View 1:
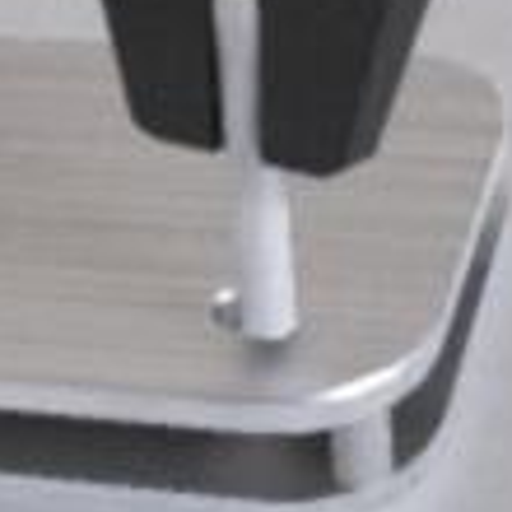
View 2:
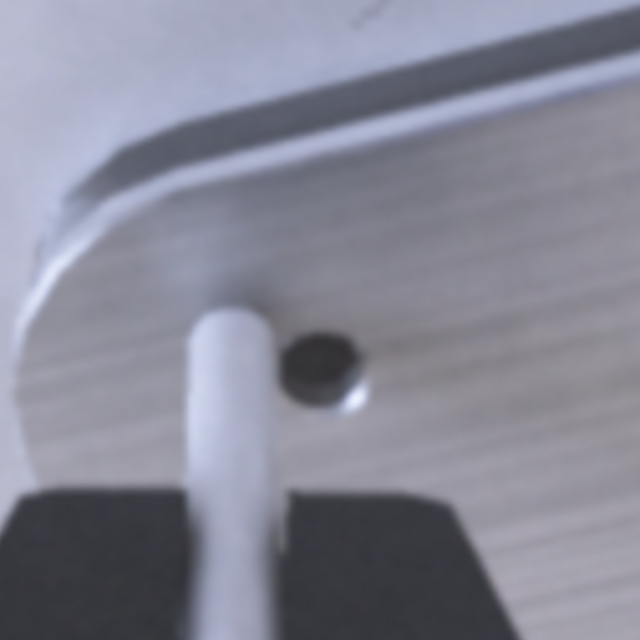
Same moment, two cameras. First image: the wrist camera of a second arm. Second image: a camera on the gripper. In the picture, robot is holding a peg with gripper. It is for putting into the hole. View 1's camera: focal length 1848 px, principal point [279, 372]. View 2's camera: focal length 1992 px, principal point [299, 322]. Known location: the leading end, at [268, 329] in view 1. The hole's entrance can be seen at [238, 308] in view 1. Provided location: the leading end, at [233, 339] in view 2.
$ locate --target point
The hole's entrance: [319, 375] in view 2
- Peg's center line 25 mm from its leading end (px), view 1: [246, 42]
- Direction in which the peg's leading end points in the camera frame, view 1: [0.06, 0.85, 0.52]
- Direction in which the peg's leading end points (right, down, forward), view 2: [-0.03, -0.53, 0.85]
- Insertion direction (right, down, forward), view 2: [-0.01, -0.44, 0.90]
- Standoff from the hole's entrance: 0.8 mm
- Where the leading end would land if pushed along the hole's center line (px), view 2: [233, 332]
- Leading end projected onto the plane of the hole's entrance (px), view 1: [269, 337]

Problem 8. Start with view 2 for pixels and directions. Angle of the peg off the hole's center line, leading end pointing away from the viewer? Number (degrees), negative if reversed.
-5

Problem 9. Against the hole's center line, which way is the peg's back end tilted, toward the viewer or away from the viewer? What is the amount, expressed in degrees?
Away, 5°

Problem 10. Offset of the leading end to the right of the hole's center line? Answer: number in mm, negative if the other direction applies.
-4.6

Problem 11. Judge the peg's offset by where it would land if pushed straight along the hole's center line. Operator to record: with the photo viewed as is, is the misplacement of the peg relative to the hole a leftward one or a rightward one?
Leftward

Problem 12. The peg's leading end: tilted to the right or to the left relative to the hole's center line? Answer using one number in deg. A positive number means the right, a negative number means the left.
-1

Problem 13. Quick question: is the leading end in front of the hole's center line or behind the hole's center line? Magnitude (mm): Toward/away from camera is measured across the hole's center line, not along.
In front, 2.6 mm
